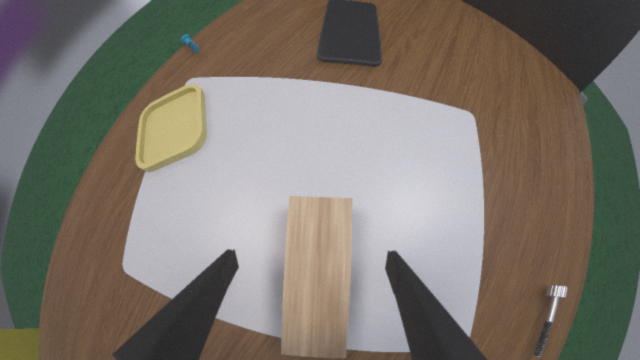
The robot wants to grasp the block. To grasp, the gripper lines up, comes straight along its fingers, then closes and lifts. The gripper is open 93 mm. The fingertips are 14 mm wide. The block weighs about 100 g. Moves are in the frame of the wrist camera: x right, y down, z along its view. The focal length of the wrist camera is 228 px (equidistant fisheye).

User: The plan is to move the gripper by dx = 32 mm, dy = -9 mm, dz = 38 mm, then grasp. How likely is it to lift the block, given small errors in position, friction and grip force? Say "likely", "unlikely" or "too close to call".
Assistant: too close to call

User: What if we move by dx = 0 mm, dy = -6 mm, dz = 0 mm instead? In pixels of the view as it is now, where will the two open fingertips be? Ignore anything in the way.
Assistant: (236, 249) and (386, 251)

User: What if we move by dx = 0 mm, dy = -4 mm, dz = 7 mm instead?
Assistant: (240, 249) and (383, 250)
